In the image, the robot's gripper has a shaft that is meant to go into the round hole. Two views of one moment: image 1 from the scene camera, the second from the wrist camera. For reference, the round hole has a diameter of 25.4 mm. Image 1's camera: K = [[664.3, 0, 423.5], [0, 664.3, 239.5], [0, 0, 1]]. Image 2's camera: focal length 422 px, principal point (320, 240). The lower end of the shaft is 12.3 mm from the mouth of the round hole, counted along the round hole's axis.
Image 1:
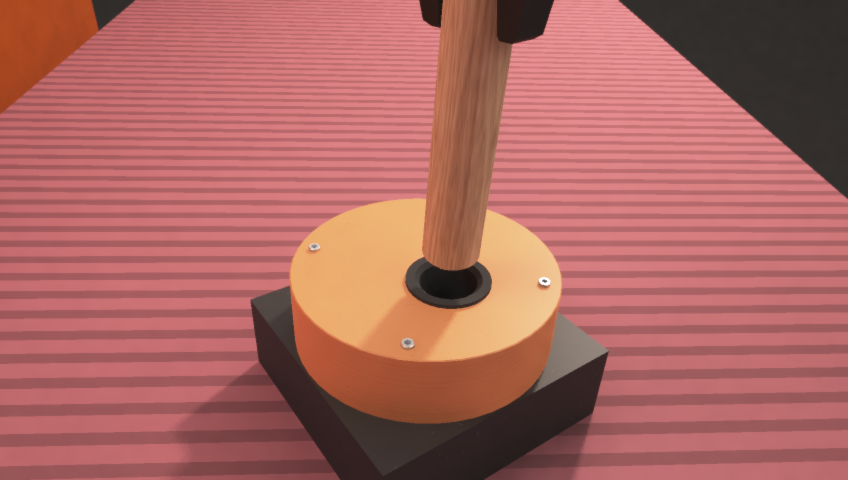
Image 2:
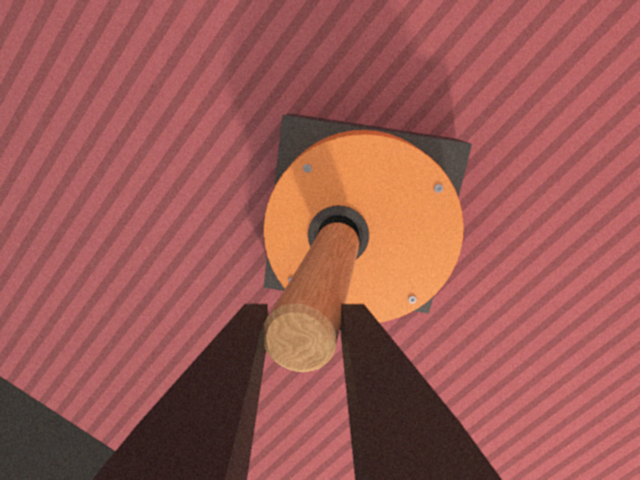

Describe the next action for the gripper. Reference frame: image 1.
Tilt the shaft's rear end 2° left and 5° farther from the camera, pivoting on its tip. Then guide it straight in.
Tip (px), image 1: (450, 254)
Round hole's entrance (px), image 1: (448, 277)
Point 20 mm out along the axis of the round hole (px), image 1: (451, 239)
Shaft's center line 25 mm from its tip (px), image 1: (456, 206)
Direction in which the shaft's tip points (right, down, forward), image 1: [-0.07, 0.77, 0.63]
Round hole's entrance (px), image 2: (338, 236)
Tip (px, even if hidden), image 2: (337, 242)
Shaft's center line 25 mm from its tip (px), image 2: (332, 255)
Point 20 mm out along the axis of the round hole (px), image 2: (337, 247)
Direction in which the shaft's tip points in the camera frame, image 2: [0.15, -0.27, 0.95]
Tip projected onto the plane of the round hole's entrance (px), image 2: (338, 236)
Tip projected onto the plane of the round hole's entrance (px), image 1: (448, 277)
